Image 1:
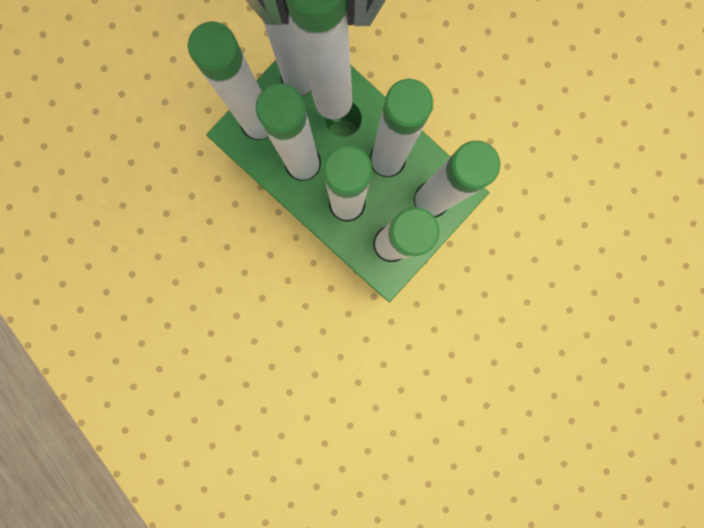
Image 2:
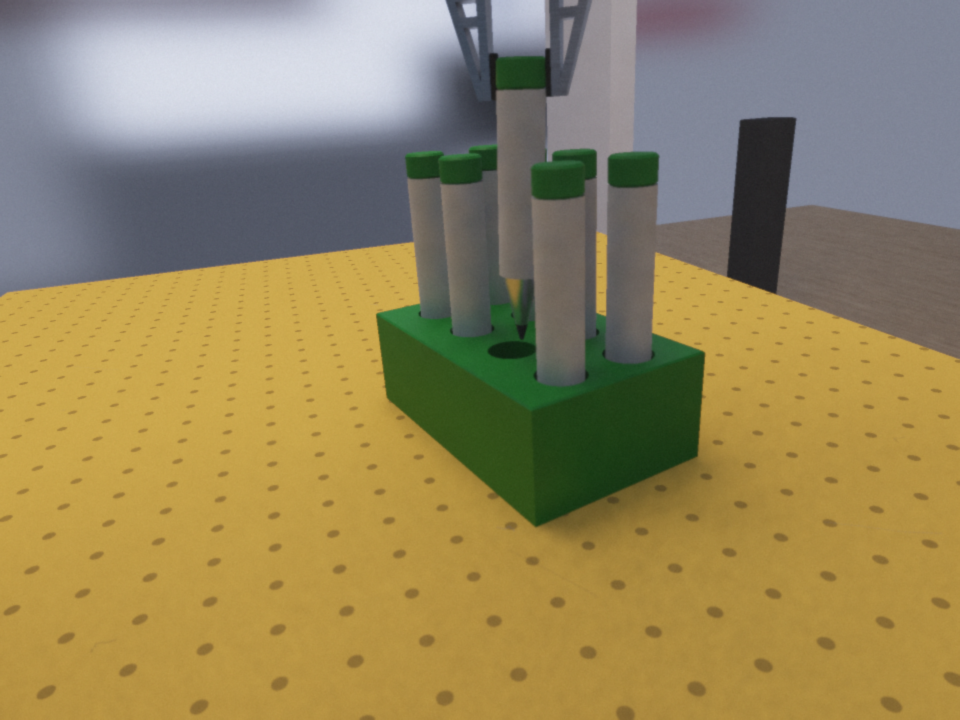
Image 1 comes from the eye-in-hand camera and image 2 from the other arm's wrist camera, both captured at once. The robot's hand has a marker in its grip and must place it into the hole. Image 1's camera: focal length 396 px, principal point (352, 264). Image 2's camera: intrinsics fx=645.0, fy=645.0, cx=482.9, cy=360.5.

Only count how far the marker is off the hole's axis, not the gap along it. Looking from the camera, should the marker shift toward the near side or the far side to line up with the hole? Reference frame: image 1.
Far side
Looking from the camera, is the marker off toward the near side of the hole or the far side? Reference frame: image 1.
Near side
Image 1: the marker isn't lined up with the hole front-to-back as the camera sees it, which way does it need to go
back, away from the camera
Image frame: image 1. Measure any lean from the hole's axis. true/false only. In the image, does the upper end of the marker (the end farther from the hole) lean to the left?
true
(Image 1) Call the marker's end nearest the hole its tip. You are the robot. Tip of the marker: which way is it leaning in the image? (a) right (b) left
a
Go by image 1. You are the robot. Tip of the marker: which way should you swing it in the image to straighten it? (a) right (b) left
b
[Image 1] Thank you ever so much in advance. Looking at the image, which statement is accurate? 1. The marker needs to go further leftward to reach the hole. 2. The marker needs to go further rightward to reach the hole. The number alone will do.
2
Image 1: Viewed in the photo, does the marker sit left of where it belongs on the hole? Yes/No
Yes
